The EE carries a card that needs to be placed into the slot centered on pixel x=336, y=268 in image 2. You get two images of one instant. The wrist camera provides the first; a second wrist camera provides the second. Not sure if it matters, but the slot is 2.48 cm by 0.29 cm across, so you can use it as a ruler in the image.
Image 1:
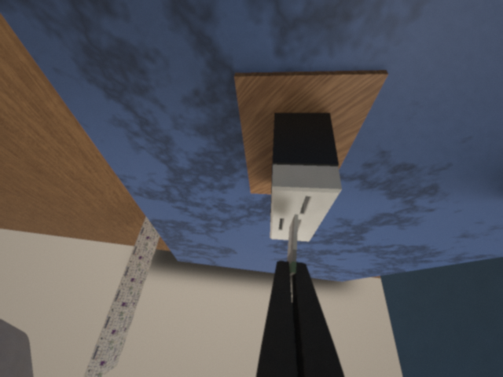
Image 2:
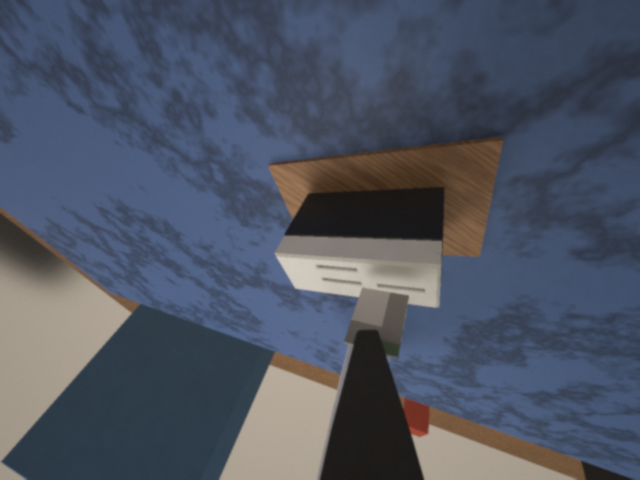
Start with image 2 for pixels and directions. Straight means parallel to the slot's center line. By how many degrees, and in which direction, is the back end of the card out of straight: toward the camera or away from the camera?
3°, toward the camera
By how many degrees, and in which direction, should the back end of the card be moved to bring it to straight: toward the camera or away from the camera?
3°, away from the camera
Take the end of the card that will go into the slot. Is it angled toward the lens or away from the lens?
Away from the lens
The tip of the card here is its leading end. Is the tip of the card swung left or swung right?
It's swung right.
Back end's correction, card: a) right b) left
a
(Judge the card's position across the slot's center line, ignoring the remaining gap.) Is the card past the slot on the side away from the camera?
No
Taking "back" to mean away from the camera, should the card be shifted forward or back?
back
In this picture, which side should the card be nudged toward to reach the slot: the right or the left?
It should be nudged toward the left.
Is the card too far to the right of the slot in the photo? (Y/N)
Y
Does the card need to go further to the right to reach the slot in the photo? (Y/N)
N
